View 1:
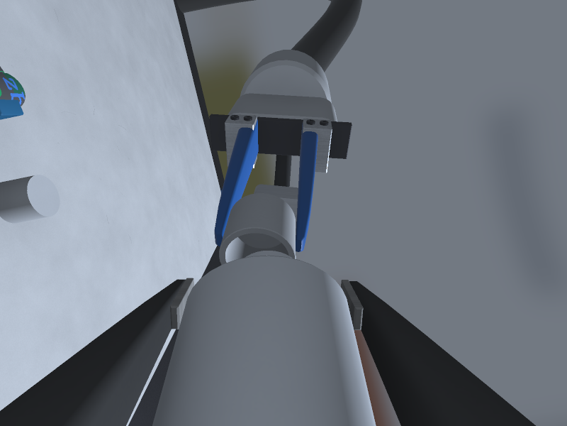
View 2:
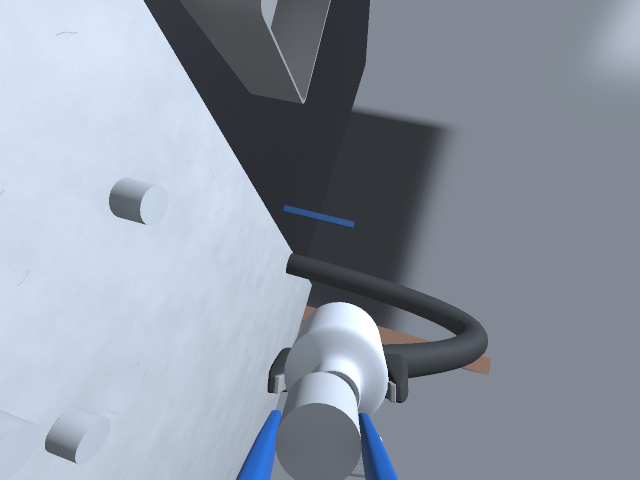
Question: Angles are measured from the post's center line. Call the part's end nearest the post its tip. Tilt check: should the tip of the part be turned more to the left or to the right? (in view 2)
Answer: right

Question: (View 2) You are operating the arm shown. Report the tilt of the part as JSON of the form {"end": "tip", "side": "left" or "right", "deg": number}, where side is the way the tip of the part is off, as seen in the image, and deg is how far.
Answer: {"end": "tip", "side": "left", "deg": 2.8}

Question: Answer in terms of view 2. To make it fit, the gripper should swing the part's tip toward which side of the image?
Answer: Right

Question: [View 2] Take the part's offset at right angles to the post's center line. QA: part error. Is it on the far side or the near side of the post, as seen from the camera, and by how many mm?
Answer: Far side, 0.9 mm

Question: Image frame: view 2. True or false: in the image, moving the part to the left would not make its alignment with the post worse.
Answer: False
